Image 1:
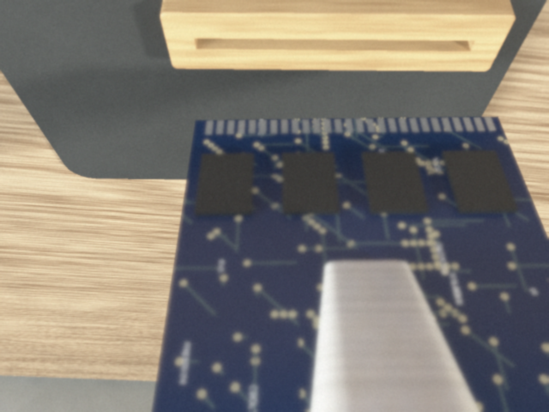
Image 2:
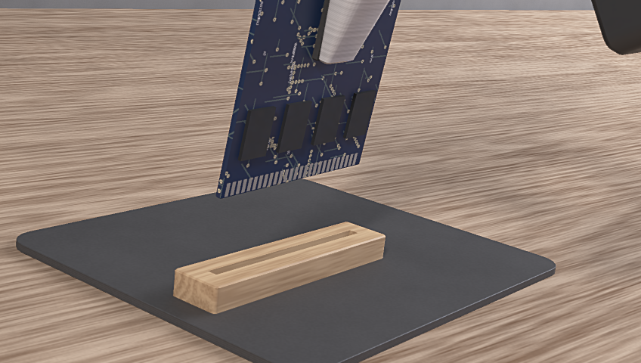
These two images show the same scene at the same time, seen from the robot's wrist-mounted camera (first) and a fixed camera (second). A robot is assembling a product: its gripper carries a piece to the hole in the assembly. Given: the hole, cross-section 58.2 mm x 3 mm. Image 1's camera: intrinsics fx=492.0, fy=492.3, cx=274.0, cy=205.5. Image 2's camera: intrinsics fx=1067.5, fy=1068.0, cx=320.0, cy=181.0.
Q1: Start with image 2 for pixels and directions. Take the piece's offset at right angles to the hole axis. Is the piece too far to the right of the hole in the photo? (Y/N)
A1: N
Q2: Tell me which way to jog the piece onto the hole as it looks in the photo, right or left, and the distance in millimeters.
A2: Right, 1 millimeter
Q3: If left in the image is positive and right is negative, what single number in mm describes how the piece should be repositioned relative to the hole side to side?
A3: -1 mm
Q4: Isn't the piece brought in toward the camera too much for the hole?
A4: Yes
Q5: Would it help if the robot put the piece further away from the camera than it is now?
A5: Yes
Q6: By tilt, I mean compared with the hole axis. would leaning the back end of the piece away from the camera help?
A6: yes
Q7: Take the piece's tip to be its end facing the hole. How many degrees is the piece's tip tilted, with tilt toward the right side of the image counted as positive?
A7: -7°
